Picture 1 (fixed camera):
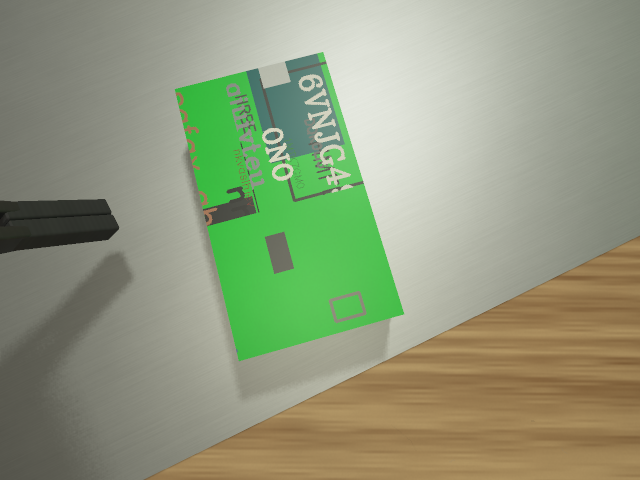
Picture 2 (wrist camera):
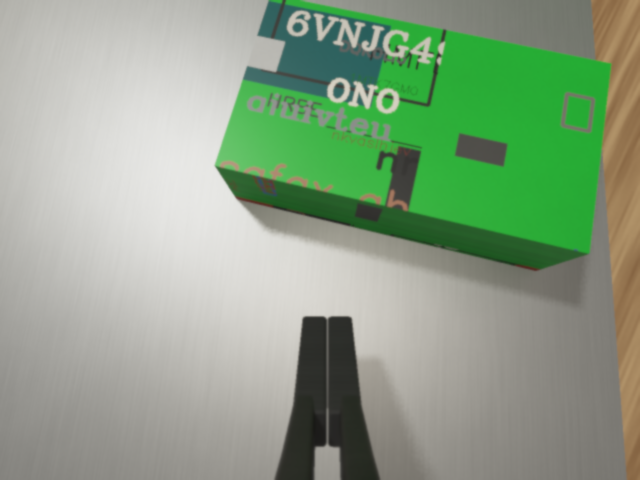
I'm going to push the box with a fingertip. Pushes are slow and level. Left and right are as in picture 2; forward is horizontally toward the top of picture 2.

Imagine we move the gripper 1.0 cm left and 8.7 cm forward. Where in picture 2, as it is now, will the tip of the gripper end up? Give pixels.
[295, 53]

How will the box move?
It slides, and turns clockwise by about 40° (seen from above).

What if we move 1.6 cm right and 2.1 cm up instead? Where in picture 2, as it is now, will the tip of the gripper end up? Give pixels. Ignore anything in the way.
[399, 328]

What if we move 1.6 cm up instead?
[327, 328]

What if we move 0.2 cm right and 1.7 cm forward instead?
[334, 267]

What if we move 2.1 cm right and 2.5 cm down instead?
[391, 331]

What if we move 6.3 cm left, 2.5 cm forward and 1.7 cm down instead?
[135, 252]
